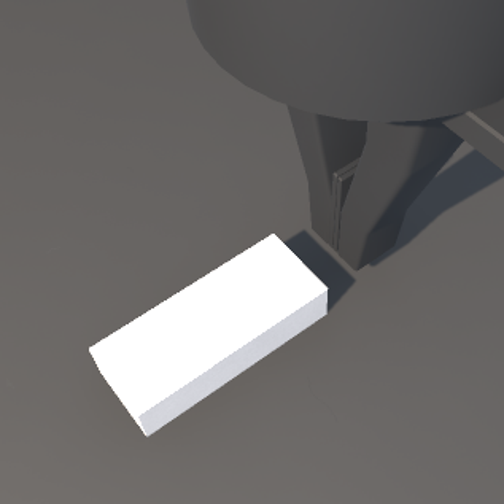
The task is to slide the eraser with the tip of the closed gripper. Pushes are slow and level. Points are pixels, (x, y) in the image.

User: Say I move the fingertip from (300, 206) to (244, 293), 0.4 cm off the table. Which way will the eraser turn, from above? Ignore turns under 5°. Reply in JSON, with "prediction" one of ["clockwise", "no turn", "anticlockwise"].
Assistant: {"prediction": "no turn"}
